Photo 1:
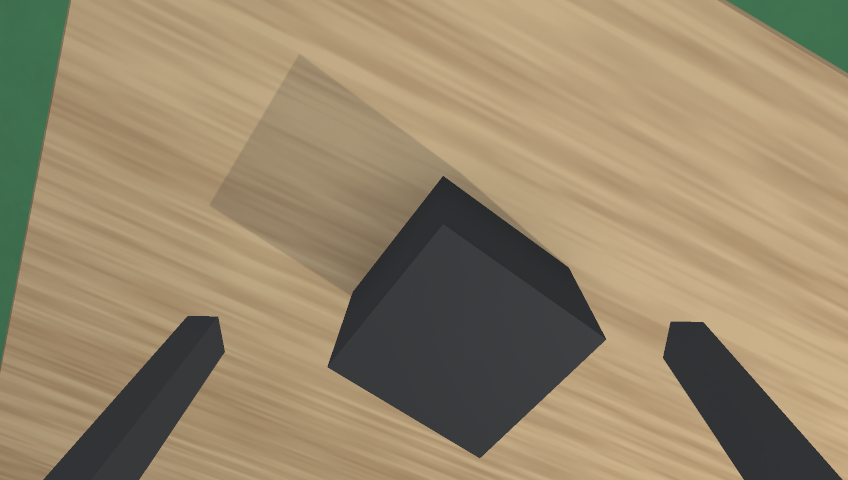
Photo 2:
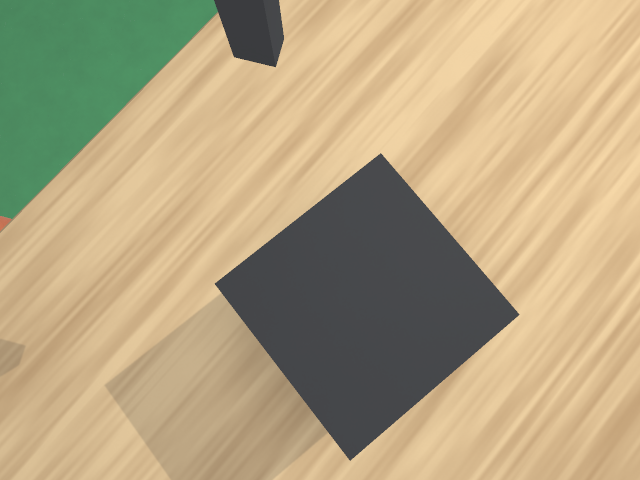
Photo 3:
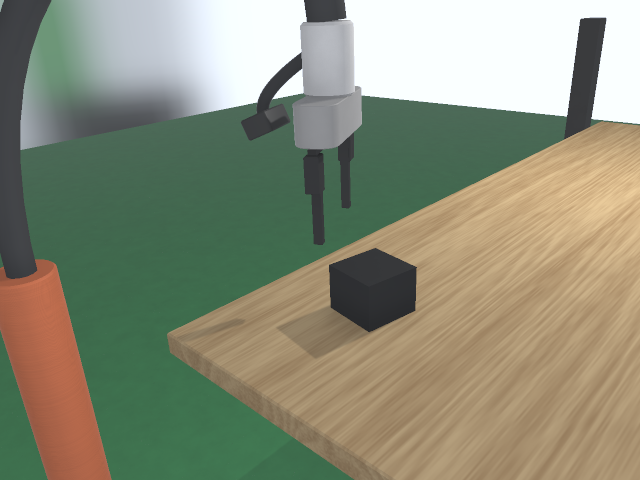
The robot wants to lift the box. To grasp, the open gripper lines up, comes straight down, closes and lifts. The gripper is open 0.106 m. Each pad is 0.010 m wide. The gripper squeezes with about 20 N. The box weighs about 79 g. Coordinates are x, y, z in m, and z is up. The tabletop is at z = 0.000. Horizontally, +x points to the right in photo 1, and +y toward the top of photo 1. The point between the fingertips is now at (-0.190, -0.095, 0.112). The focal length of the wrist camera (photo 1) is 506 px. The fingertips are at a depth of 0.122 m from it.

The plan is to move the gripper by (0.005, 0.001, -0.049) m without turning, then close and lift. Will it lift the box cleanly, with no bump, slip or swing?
No

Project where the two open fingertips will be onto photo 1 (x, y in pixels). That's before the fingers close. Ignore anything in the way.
(295, 249) and (619, 251)

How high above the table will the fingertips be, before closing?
0.064 m
